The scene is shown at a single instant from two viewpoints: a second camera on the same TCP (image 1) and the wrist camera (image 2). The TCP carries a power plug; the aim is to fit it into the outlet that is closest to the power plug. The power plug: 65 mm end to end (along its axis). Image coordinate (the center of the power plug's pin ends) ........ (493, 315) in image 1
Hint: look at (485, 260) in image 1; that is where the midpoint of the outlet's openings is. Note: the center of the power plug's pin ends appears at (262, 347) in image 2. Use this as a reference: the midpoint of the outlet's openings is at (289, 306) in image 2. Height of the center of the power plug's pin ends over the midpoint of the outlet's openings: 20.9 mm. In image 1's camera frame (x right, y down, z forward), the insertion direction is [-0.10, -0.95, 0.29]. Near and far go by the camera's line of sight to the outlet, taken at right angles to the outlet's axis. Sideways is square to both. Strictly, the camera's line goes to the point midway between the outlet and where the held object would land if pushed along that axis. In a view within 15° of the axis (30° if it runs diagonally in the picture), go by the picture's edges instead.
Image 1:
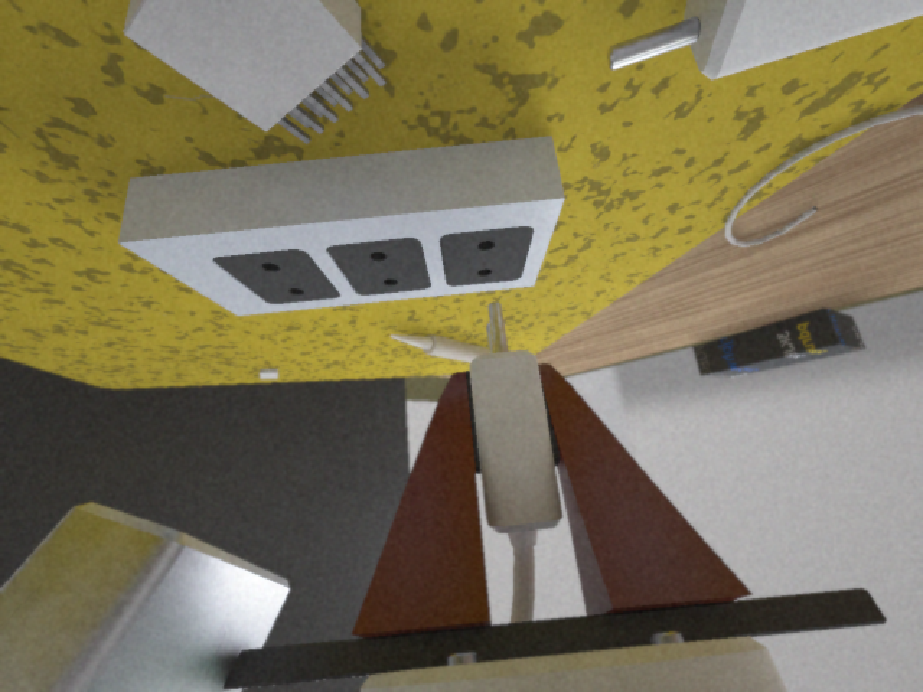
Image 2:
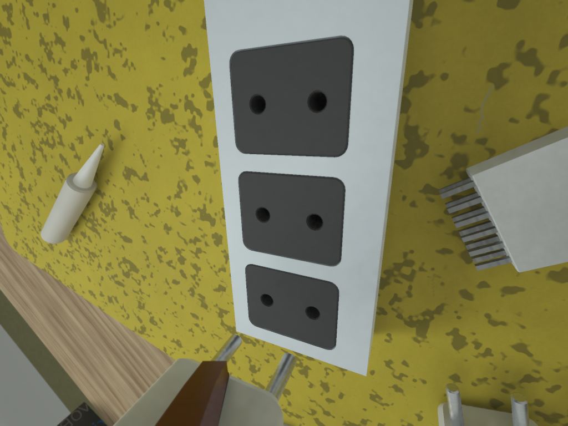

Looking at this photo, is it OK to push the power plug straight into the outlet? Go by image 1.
Yes. It's lined up and straight, so push it straight in.
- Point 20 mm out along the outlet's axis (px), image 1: (491, 312)
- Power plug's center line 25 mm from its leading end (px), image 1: (502, 387)
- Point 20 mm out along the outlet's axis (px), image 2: (264, 345)
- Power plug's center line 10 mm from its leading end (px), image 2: (245, 374)
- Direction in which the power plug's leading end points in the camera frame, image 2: [0.41, -0.32, 0.86]
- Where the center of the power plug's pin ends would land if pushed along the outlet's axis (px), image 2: (288, 307)
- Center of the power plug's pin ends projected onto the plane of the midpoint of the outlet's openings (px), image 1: (486, 260)
